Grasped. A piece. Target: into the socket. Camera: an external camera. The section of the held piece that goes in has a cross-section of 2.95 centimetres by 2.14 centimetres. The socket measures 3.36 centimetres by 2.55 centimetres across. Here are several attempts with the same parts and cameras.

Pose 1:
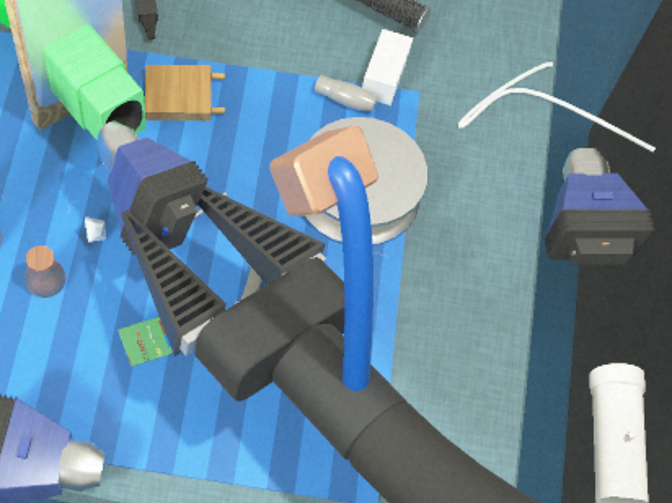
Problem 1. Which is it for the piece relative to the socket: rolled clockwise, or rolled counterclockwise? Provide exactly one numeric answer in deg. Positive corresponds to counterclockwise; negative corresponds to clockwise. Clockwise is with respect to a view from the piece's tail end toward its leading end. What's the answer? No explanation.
-17
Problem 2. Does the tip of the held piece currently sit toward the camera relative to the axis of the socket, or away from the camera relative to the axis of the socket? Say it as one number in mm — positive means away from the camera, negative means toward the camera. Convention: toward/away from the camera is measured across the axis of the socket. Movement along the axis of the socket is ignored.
-18.4

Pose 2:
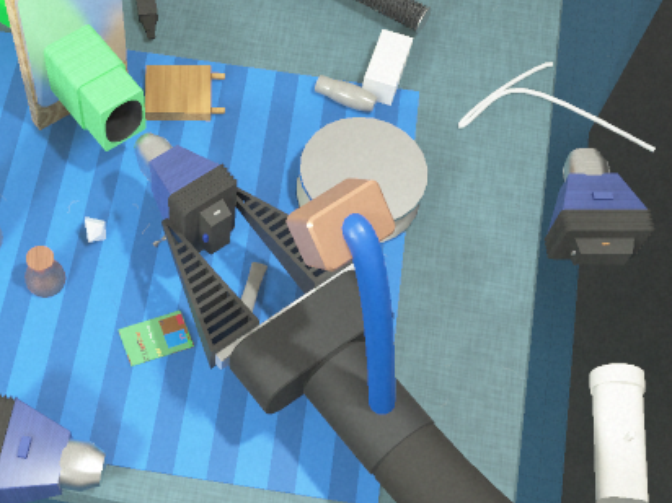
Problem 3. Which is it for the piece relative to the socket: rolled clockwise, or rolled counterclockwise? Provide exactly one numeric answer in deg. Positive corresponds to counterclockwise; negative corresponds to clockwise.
0
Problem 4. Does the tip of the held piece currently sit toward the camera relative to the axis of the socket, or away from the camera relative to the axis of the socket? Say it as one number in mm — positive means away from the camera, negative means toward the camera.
-1.3

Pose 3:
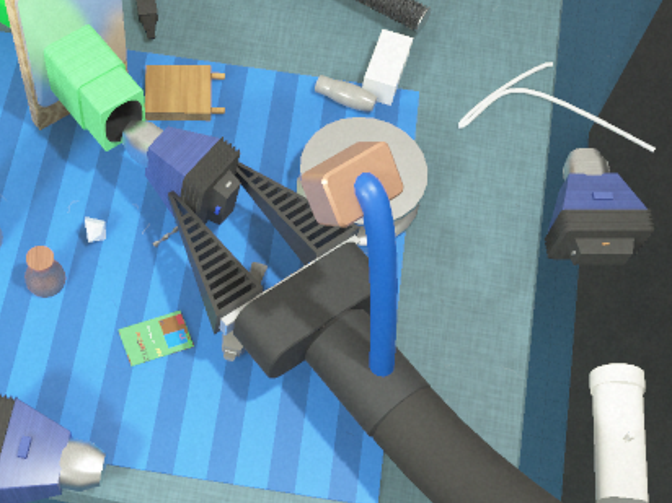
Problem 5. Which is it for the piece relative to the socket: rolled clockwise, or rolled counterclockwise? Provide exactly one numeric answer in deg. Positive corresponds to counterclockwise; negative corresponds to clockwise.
-3
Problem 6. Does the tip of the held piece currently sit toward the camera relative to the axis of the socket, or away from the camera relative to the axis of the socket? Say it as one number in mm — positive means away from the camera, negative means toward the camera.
5.2

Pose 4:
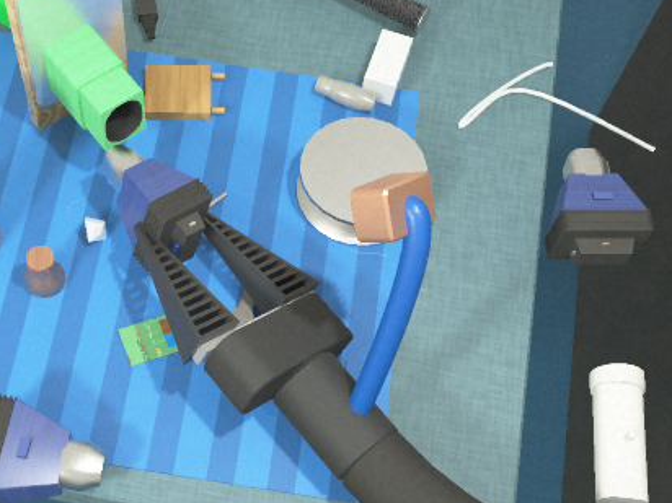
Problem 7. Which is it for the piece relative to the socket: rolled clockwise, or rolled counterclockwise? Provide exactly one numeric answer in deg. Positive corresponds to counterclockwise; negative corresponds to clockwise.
-14
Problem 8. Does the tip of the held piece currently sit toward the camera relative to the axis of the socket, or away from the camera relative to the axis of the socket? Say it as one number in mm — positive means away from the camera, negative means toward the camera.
7.5

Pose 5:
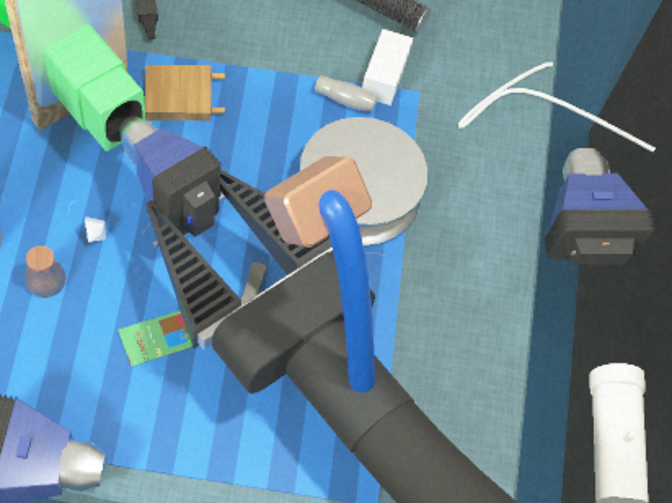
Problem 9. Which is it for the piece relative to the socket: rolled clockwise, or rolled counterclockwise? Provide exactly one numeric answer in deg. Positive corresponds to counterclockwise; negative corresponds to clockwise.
0
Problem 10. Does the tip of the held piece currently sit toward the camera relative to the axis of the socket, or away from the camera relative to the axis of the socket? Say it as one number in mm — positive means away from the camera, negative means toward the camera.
0.0

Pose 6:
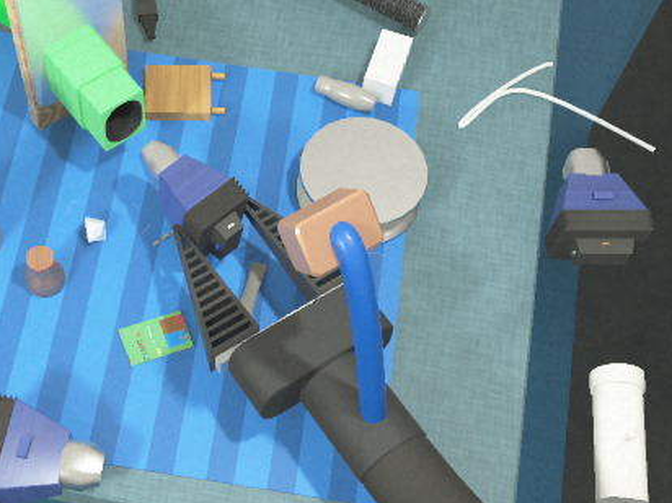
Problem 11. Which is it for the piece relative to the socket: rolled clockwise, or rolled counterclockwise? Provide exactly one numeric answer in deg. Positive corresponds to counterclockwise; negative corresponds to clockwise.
1
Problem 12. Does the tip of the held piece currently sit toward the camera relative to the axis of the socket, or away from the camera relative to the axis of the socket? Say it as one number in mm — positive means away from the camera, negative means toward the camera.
5.7

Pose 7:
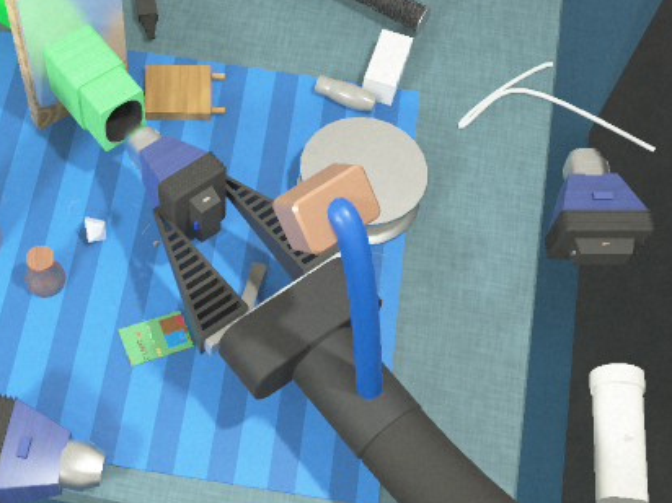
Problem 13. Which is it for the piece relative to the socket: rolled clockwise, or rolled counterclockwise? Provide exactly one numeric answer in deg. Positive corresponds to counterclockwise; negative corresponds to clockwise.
0
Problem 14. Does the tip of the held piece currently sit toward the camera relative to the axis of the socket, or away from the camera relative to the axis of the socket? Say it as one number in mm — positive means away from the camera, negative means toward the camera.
2.0

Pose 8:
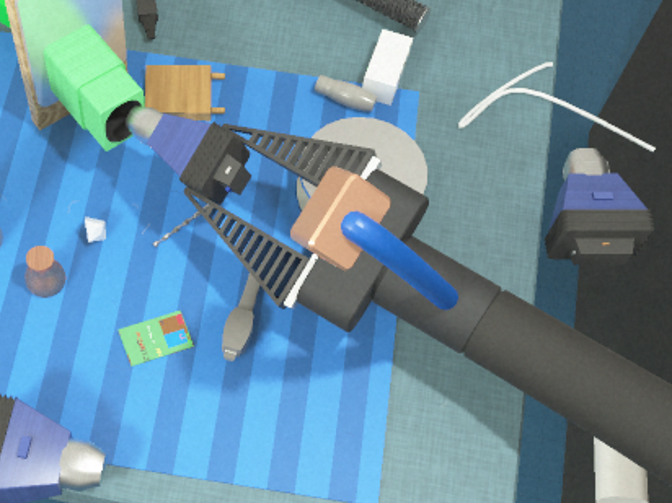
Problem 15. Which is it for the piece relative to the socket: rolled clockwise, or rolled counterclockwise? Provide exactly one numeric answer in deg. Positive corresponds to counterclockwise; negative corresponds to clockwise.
26
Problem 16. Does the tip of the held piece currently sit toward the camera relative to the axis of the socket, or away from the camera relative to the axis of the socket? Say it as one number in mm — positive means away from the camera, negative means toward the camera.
-1.3
